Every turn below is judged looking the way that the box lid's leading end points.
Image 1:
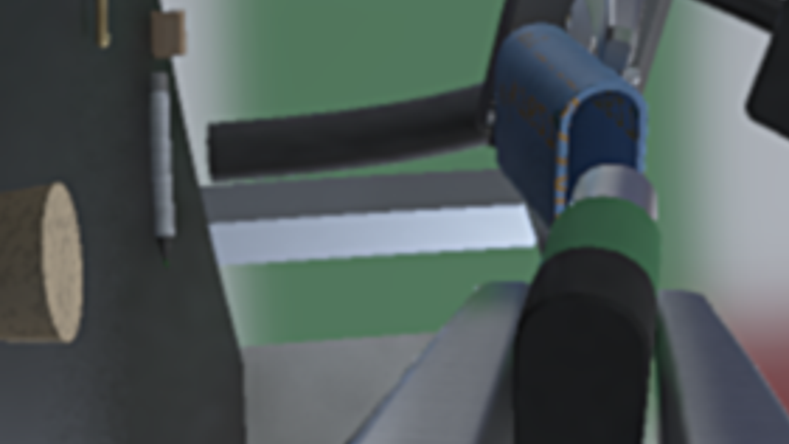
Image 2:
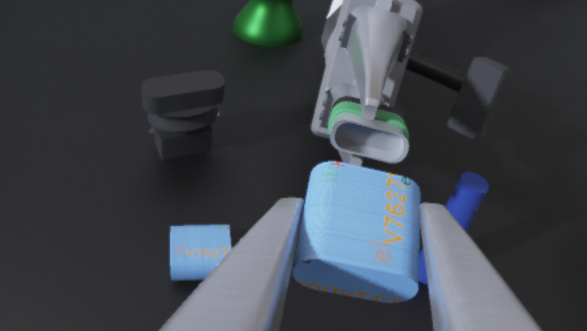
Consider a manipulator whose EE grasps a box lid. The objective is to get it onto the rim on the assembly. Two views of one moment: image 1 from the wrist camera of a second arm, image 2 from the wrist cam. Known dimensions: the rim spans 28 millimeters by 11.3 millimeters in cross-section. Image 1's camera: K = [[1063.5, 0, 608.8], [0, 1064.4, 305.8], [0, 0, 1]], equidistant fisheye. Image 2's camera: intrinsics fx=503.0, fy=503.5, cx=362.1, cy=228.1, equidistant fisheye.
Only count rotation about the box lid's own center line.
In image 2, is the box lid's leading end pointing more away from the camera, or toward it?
away
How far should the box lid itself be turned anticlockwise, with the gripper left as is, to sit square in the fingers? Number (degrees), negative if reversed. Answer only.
+13
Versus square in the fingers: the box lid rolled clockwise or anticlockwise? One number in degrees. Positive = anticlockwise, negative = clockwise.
-13
